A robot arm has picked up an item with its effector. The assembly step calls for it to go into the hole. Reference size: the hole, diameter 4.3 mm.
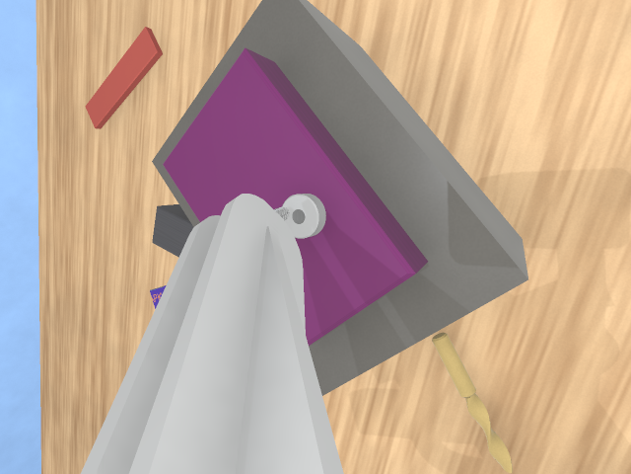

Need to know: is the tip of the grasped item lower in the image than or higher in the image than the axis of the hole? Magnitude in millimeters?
1.6 mm higher
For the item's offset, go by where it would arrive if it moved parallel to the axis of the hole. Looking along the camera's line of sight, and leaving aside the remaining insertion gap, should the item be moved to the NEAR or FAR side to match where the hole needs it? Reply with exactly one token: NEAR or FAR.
NEAR
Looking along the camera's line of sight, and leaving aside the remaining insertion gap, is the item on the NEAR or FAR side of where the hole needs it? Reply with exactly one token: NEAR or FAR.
FAR
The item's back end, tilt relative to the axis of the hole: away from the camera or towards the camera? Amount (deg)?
Unclear from this view: somewhere between 25.0 deg towards and 7.0 deg away. A closer look or another angle would help.
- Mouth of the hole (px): [298, 216]
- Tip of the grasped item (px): [283, 213]
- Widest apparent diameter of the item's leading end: 14 px
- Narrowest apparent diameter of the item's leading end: 13 px
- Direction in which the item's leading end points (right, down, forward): [0.29, -0.21, 0.94]
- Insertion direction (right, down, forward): [0.47, -0.14, 0.87]
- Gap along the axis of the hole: 3.0 mm
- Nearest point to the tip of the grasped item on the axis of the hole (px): [292, 217]
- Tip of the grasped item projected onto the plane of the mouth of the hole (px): [289, 212]
